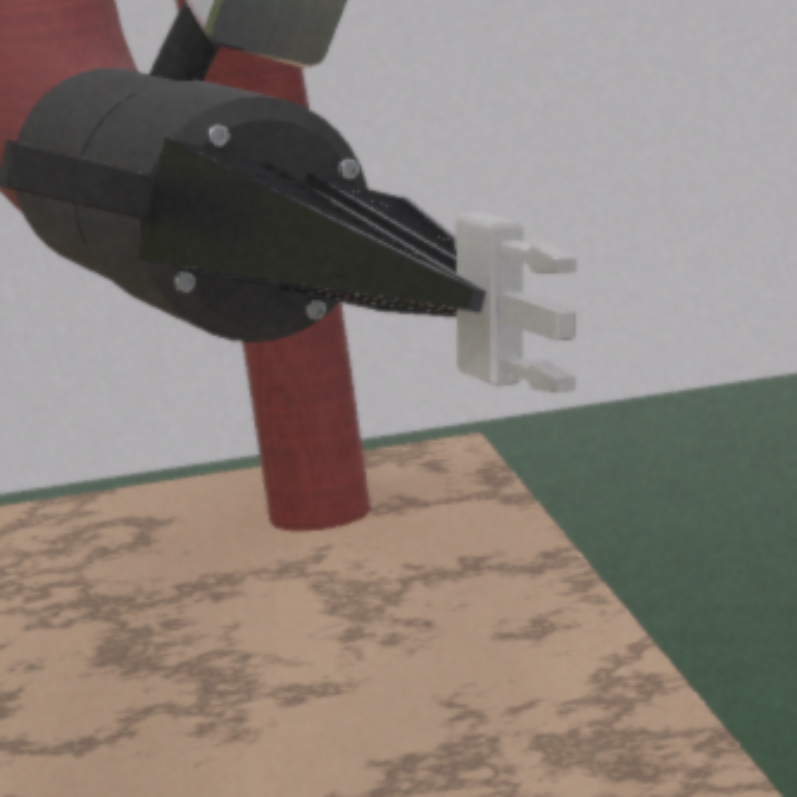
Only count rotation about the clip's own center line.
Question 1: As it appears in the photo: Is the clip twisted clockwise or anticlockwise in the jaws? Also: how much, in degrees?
anticlockwise, 16°

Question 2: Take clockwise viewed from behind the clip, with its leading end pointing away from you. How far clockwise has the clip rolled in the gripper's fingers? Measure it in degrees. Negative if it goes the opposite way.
16

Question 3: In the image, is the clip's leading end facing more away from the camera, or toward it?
toward
